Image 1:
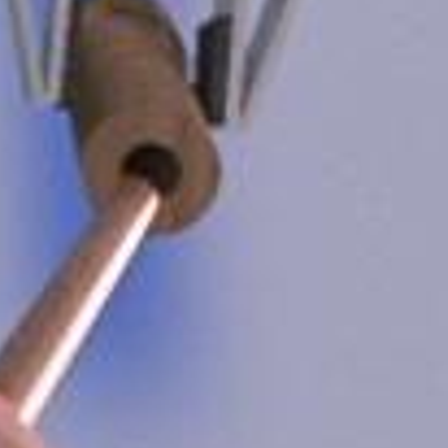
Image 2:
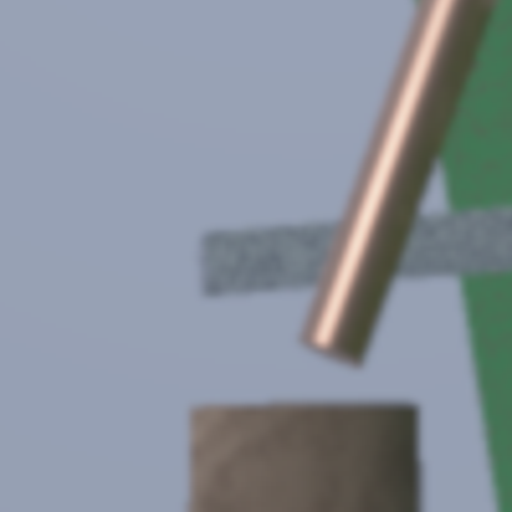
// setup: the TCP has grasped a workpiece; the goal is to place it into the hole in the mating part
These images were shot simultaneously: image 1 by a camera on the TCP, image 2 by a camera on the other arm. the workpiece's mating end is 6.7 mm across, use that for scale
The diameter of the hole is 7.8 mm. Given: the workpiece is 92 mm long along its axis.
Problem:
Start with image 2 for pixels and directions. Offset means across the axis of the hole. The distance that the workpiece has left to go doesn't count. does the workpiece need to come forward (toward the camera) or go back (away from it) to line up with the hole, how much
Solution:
forward, 2.0 mm
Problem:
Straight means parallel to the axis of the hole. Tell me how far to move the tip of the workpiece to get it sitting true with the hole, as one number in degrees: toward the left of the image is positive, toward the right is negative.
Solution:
-22°
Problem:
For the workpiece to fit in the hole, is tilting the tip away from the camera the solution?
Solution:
Yes
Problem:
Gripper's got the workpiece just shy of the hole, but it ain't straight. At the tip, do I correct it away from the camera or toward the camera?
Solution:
Away
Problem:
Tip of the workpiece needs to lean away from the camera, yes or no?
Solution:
Yes
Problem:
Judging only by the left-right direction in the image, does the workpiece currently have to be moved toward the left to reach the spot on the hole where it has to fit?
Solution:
Yes
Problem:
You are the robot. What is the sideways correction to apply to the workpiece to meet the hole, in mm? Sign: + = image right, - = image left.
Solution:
-2.0 mm
